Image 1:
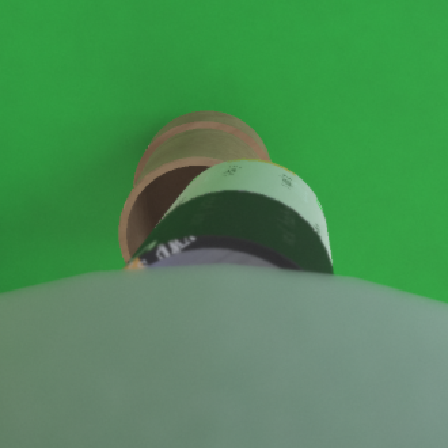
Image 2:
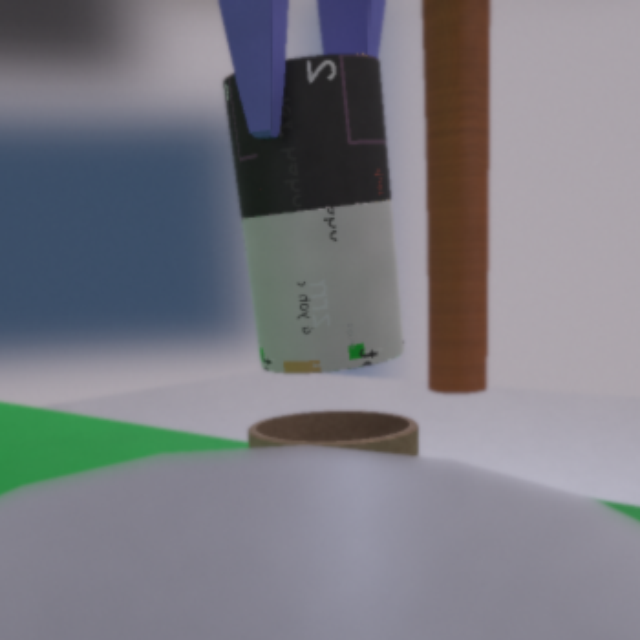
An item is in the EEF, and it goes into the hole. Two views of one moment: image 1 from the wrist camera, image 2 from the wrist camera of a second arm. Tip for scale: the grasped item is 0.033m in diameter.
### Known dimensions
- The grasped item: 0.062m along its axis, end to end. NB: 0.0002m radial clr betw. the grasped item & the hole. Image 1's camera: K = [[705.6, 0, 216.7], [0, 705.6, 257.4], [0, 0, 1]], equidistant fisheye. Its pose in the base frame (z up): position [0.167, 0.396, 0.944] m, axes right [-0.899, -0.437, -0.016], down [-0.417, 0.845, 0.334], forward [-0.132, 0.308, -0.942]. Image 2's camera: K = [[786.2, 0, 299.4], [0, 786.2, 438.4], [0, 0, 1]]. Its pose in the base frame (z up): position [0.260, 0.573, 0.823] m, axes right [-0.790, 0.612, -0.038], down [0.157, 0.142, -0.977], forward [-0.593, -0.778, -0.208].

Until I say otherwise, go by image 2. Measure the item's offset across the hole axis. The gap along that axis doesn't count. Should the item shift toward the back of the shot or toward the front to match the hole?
Toward the front
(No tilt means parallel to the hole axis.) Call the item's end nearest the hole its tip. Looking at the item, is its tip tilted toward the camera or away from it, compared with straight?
away
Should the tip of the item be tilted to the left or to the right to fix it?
The tip should be tilted to the left.
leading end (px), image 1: (248, 236)
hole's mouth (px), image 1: (198, 236)
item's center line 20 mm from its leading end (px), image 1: (240, 264)
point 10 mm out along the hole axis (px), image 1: (196, 250)
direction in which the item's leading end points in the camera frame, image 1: [0.11, -0.29, 0.95]
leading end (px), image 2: (332, 358)
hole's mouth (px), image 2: (332, 425)
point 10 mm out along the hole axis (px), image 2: (331, 379)
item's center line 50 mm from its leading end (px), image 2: (307, 127)
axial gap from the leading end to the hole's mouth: 13.2 mm
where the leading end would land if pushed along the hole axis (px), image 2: (334, 415)
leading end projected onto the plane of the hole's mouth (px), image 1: (246, 218)
